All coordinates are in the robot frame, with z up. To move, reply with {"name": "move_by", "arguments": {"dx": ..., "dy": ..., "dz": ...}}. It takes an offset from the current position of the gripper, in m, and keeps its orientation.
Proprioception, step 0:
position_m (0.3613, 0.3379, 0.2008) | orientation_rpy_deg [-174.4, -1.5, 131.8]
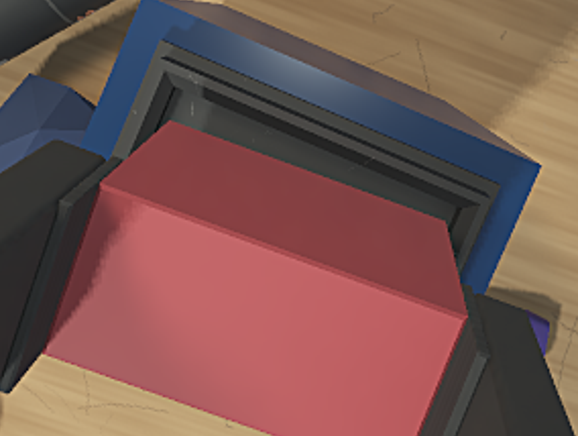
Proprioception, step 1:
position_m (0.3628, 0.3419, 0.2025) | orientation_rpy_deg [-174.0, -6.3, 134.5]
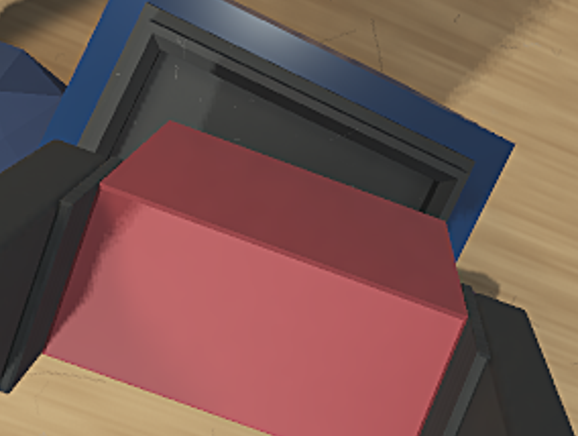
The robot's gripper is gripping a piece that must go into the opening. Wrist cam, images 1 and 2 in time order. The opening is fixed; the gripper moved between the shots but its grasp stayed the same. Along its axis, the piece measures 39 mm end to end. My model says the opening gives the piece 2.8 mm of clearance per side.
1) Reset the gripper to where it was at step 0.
{"name": "move_by", "arguments": {"dx": -0.0015, "dy": -0.0040, "dz": -0.0017}}

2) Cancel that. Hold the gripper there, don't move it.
{"name": "move_by", "arguments": {"dx": 0.0000, "dy": 0.0000, "dz": 0.0000}}

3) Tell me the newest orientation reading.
[-174.0, -6.3, 134.5]
